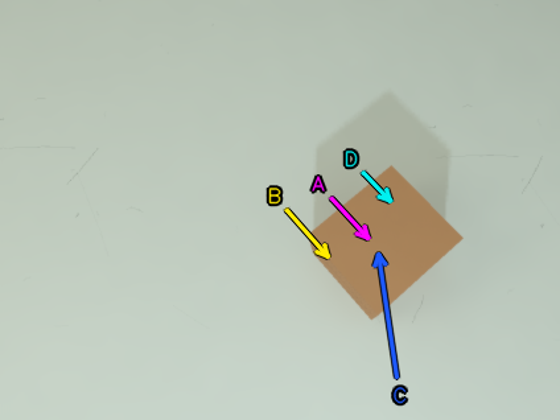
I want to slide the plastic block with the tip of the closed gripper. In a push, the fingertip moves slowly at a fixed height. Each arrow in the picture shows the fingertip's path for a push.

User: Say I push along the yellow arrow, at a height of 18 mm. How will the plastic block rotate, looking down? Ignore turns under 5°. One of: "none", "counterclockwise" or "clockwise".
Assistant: counterclockwise
